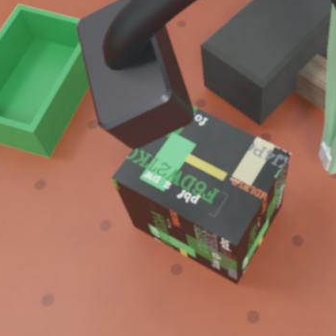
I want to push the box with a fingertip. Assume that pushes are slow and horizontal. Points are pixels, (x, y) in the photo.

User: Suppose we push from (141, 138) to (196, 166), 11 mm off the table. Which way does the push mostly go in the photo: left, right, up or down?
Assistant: right

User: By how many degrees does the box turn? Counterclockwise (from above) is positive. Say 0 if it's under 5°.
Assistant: -20
